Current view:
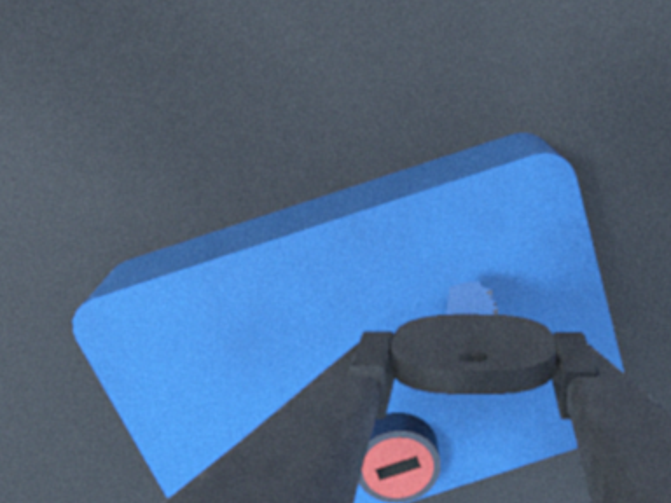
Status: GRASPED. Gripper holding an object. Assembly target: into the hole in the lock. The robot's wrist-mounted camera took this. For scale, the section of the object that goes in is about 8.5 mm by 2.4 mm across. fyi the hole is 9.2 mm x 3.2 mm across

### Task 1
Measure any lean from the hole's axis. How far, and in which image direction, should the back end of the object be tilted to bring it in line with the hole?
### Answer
7° to the right
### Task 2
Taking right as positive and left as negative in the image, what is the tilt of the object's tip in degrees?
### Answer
7°
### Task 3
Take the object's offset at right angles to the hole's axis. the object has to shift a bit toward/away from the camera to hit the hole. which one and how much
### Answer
away, 38.9 mm
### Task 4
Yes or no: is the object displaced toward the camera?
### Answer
Yes
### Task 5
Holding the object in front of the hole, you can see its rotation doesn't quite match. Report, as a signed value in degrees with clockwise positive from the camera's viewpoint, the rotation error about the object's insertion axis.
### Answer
+17 degrees
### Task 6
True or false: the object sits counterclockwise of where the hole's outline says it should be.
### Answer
False.
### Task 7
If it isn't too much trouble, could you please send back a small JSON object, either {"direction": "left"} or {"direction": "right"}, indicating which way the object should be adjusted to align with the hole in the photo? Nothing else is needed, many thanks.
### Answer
{"direction": "left"}
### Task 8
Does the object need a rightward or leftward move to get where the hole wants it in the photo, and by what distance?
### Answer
Leftward, 19.8 mm
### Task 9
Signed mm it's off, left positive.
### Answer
-19.8 mm
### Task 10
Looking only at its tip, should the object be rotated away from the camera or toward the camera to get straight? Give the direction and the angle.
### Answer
Toward the camera, 5°
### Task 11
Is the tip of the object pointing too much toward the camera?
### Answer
No
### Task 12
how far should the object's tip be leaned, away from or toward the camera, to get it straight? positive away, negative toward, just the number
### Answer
-5°
